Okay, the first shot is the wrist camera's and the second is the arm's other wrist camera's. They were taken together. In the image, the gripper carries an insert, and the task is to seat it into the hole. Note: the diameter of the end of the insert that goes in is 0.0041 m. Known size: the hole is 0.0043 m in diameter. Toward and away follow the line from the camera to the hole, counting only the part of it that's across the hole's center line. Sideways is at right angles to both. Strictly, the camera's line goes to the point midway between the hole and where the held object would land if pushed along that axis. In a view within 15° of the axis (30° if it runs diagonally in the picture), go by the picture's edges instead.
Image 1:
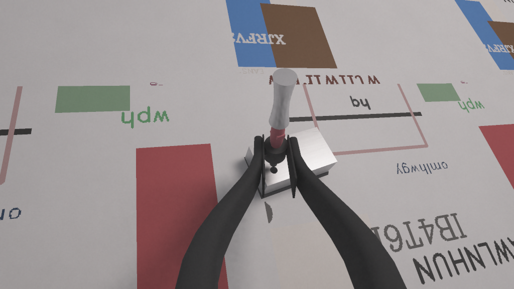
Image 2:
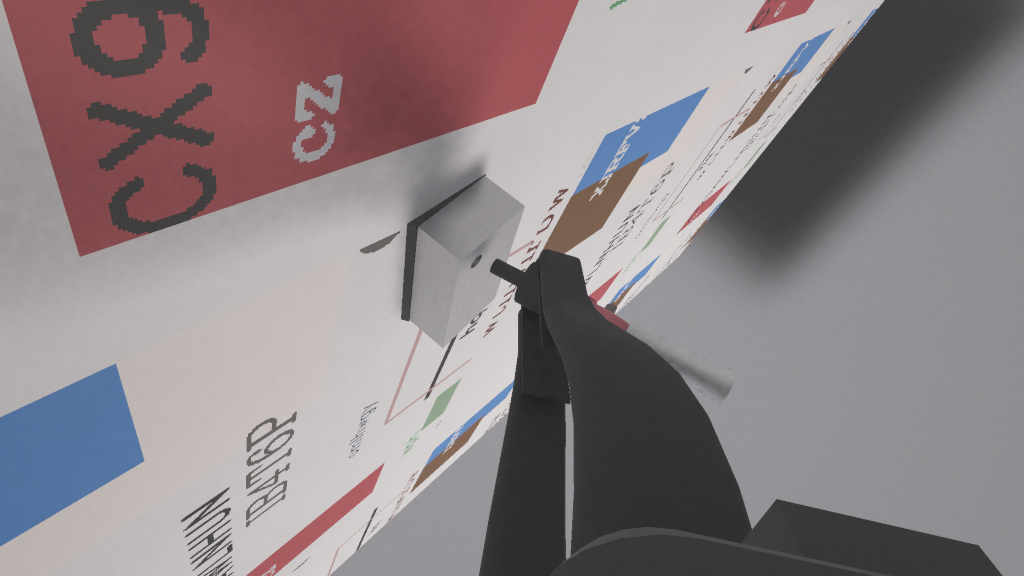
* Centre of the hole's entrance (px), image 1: x=273, y=170
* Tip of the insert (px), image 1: x=273, y=163
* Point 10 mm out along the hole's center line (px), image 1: x=278, y=162
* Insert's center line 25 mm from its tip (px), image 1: x=276, y=137
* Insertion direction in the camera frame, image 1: [-0.20, 0.50, 0.85]
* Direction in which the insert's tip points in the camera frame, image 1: [-0.02, 0.55, 0.83]
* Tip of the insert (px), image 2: x=494, y=265
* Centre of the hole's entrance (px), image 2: x=476, y=261
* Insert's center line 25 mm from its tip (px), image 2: x=580, y=310
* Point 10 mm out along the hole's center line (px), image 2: x=506, y=285
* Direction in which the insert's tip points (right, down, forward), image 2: [-0.85, -0.45, 0.26]
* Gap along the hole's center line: 4.1 mm
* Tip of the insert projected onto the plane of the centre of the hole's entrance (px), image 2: x=482, y=255
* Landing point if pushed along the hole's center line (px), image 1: x=271, y=166

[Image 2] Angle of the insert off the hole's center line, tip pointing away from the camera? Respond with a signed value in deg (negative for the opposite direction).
3

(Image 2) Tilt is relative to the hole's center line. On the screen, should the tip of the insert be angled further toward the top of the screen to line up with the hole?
Yes

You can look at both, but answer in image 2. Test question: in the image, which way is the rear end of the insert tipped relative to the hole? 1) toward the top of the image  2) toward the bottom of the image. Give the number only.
1

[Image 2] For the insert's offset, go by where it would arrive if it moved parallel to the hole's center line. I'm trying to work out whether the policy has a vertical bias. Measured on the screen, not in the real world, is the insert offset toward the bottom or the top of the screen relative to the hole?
Top

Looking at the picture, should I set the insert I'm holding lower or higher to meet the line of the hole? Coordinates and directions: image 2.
lower

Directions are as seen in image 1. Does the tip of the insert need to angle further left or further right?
Further left

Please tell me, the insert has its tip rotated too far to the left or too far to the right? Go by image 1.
Too far to the right.
